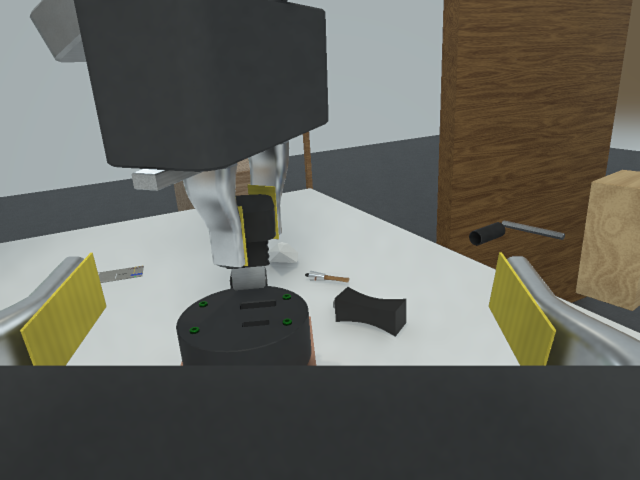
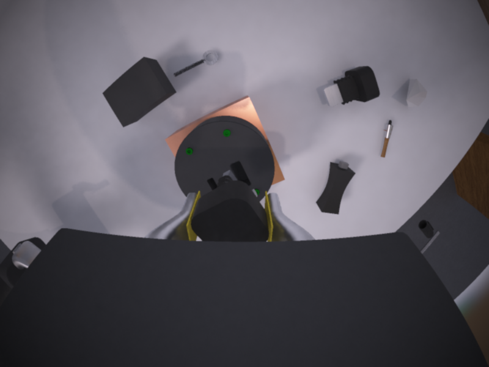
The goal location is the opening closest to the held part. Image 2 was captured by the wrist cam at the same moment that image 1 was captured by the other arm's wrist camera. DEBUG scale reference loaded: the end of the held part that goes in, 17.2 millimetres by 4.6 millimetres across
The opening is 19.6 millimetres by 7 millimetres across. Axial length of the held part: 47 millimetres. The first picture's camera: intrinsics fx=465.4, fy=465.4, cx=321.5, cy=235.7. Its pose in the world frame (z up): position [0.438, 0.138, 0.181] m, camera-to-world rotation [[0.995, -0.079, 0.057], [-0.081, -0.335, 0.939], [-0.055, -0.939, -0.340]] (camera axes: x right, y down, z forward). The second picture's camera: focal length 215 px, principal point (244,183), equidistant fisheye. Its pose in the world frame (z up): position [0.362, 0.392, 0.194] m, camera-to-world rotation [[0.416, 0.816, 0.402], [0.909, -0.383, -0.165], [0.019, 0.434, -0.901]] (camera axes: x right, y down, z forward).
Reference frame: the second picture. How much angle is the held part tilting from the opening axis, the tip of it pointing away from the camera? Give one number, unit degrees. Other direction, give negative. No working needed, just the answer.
-3

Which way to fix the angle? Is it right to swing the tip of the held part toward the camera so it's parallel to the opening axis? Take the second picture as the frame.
no

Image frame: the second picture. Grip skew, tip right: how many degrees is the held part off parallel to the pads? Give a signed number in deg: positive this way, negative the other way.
0

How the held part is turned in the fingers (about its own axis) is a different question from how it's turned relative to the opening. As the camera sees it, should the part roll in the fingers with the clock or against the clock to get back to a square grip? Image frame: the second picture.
with the clock

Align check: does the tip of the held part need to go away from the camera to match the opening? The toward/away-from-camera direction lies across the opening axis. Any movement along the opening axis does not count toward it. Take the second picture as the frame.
yes

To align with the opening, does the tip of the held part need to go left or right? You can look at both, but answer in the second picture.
right
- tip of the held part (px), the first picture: (249,287)
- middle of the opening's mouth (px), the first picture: (257,304)
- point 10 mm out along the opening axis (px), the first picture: (256,287)
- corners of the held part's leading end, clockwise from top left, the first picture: (234,286), (263,284), (264,287), (234,290)
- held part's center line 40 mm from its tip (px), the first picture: (244,216)
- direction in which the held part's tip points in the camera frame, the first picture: [0.01, 0.93, 0.37]
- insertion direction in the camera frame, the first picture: [0.06, 0.94, 0.34]
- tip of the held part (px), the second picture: (234,181)
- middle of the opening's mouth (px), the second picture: (241,175)
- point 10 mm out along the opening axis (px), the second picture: (241,181)
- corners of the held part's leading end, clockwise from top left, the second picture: (224,173), (230,169), (243,188), (237,191)
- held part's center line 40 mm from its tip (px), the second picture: (230,221)
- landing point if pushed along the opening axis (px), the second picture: (234,173)
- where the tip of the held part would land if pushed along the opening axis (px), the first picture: (251,307)

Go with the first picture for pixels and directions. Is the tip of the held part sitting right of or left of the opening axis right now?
left

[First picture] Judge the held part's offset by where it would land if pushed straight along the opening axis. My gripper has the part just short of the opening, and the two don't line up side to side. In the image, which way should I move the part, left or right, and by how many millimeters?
Right, 3.5 mm
